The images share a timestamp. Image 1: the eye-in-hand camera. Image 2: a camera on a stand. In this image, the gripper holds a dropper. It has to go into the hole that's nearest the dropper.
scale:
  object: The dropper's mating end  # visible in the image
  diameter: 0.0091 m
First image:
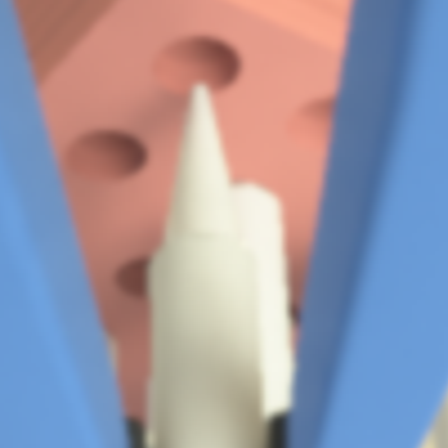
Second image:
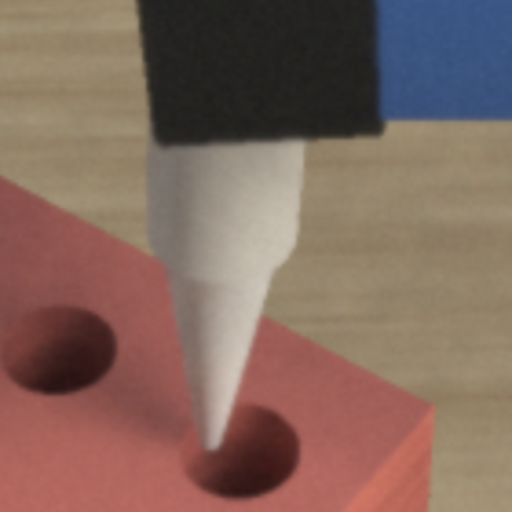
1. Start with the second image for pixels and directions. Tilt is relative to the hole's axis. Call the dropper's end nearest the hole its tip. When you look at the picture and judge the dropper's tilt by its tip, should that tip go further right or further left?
The tip should go further right.

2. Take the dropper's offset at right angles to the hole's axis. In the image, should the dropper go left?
No
